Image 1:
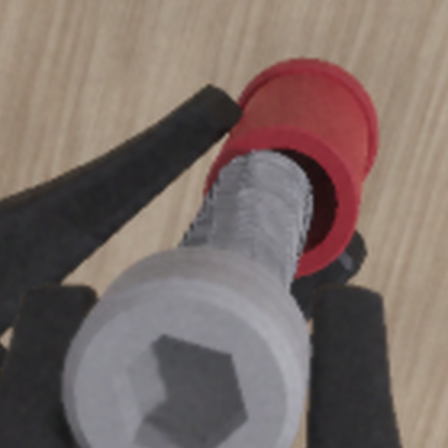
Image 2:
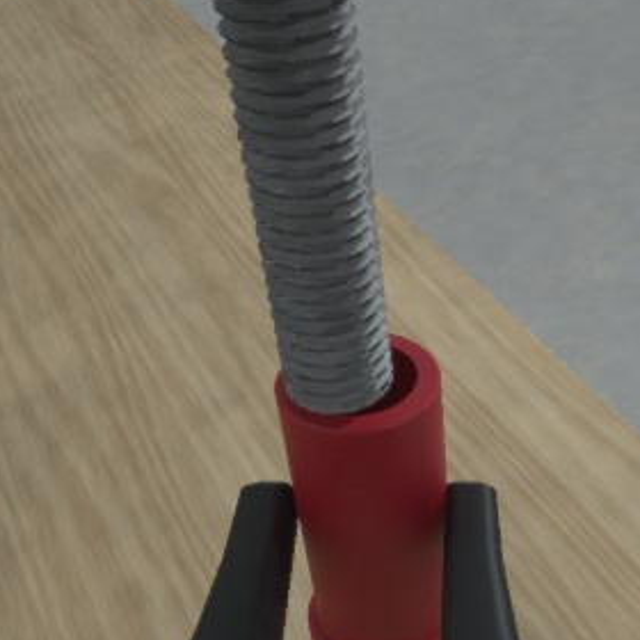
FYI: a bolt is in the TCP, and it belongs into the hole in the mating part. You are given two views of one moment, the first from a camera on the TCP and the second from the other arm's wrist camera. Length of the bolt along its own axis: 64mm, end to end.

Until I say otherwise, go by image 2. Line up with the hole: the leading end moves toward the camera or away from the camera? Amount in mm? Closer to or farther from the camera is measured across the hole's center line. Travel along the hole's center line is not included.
away, 0.7 mm

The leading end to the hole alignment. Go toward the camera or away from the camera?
away

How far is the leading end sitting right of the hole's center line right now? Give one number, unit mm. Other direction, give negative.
-2.0

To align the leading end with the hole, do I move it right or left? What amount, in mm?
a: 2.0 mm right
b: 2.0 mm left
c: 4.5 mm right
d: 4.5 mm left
a
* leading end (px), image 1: [263, 198]
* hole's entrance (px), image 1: [281, 203]
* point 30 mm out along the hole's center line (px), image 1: [255, 276]
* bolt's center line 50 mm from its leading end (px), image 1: [206, 337]
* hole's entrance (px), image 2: [357, 377]
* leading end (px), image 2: [339, 382]
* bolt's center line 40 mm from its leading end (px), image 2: [285, 9]
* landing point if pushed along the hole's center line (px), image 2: [339, 383]
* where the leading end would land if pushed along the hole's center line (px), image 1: [263, 197]

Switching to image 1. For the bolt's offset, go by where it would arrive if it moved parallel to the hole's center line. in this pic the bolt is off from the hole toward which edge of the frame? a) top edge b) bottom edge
a

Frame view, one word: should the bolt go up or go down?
down
